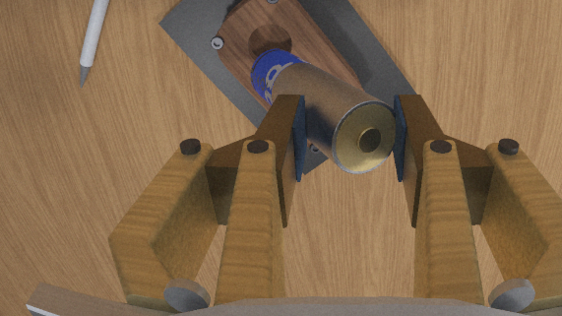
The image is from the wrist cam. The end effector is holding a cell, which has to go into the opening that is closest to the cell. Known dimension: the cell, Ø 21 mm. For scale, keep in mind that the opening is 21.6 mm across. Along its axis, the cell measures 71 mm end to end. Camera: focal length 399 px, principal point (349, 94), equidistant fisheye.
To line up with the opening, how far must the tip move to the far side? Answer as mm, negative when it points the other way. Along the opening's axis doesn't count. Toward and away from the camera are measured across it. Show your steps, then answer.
Tip at (274, 73), opening at (270, 45)
Gap along the axis ≈ 32.5 mm
Pushed straight in, it lands at (275, 49)
Its miss has a component of 3.8 px to the far side
Scale that way ≈ 1.97 px/mm
Offset = 3.8 / 1.97 = 1.9 mm
Final answer: -1.9
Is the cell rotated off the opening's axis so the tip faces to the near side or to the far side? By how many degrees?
7 deg to the far side
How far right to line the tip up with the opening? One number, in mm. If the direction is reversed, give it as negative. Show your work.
Tip at (274, 73), opening at (270, 45)
Gap along the axis ≈ 32.5 mm
Pushed straight in, it lands at (275, 49)
Its miss has a component of 5.6 px right
Scale that way ≈ 2.06 px/mm
Offset = 5.6 / 2.06 = 2.7 mm
Final answer: -2.7
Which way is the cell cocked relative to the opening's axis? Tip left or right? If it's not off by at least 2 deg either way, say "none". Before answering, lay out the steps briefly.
Tip at (274, 73)
50 mm back along its center line: (331, 114)
If it were straight, that would be at (273, 135)
The difference has a component of 57.8 px right
At about 3.34 px/mm, that's 57.8 / 3.34 = 17.3 mm
Its rear end leans asin(17.3 / 50) = 20° that way, so its tip points left
Final answer: left
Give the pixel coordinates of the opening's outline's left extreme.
(247, 44)
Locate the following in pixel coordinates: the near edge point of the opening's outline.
(271, 24)
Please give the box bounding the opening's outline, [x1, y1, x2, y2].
[247, 24, 292, 66]
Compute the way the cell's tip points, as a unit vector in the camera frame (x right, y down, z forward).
[-0.50, -0.29, 0.81]
